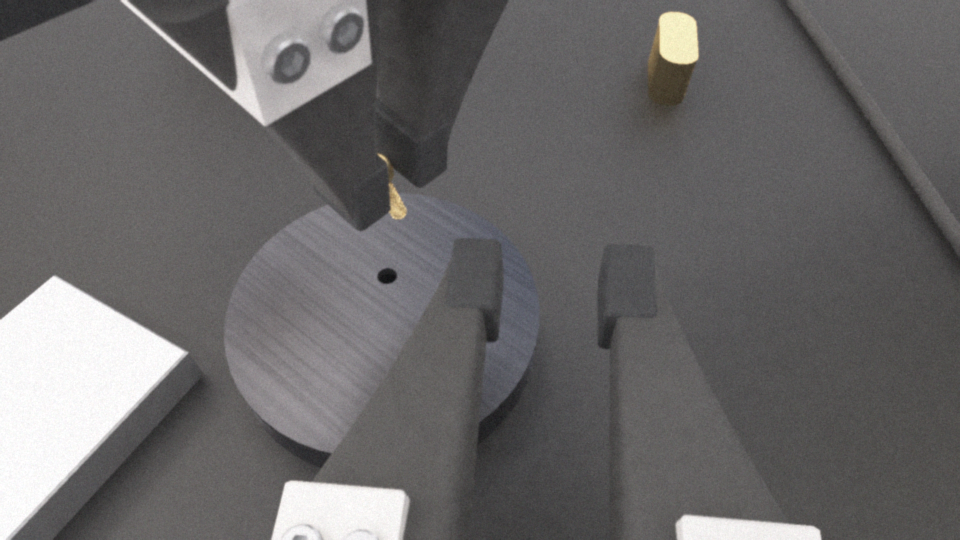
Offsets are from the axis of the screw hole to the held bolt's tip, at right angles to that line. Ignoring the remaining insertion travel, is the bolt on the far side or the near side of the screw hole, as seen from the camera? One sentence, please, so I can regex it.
It is on the near side.
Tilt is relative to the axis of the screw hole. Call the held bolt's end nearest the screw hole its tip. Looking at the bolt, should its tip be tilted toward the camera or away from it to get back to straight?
toward
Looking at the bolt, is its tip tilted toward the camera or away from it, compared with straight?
away
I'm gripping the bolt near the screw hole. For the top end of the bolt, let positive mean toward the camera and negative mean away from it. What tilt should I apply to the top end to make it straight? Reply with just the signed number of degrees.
-11
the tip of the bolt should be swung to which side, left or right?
left
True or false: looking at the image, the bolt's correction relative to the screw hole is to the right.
False
